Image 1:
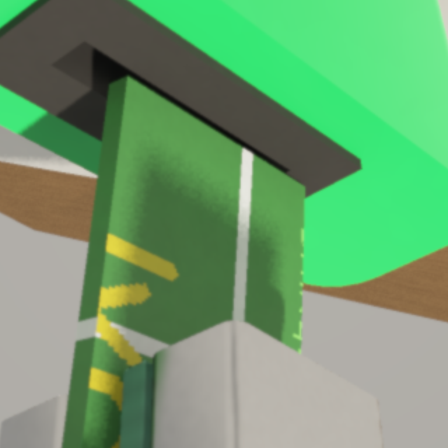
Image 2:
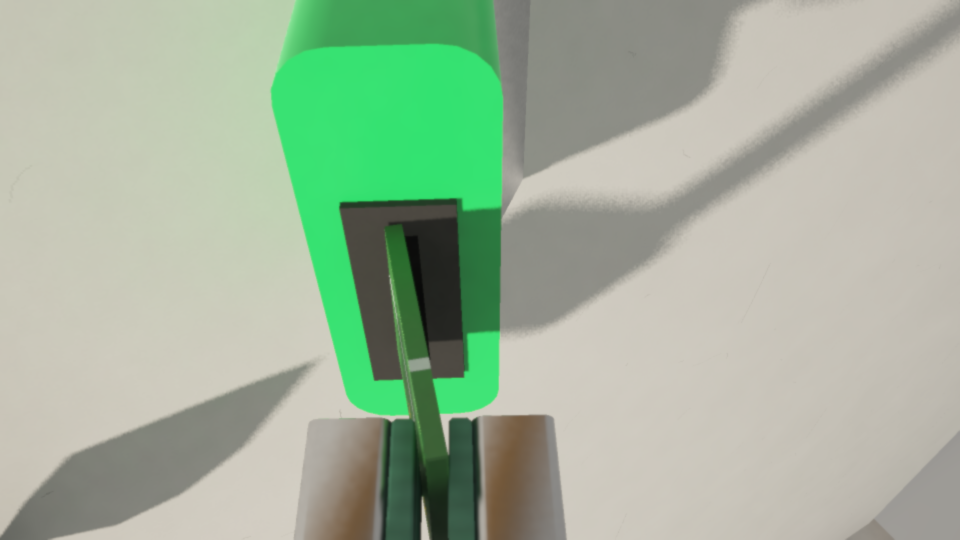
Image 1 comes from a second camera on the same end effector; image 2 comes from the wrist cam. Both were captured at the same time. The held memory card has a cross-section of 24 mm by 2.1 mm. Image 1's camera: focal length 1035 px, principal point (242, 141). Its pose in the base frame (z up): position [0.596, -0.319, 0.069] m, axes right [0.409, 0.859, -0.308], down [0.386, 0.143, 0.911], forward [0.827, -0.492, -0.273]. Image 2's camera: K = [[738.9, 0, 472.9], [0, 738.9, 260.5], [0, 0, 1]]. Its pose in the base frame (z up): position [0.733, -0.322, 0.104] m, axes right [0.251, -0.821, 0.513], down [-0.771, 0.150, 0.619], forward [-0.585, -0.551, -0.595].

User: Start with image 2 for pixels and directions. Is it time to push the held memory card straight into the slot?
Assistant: No. Tilt the held memory card's rear end 10° left and 2° away from the camera, pivoting on its leading end. Move the held memory card 1 mm right and 3 mm away from the camera. Then slide it straight in.
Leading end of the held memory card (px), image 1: (215, 137)
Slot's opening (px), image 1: (180, 121)
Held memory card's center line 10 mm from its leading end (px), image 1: (207, 240)
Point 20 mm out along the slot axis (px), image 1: (188, 328)
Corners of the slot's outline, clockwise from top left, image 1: (50, 65), (84, 41), (290, 170), (258, 187)
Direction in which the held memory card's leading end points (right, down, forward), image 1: [0.05, -0.87, 0.48]
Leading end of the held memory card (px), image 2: (399, 291)
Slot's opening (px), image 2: (409, 304)
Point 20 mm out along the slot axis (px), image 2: (404, 435)
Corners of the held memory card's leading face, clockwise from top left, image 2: (384, 225), (401, 223), (412, 347), (397, 349)
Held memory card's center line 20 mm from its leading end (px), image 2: (422, 419)
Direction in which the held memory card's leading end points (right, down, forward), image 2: [-0.20, -0.70, 0.69]
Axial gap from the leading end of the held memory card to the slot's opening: 1 mm
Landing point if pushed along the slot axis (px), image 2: (399, 288)
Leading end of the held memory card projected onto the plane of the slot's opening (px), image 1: (214, 132)
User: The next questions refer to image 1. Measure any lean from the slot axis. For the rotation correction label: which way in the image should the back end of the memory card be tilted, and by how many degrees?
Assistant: Right, 7°
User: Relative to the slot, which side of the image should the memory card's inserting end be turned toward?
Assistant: Left
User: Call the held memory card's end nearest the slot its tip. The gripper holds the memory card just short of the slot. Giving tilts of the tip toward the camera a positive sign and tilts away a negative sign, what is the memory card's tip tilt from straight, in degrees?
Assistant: +8°
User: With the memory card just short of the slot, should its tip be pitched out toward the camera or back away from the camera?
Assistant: Back away from the camera
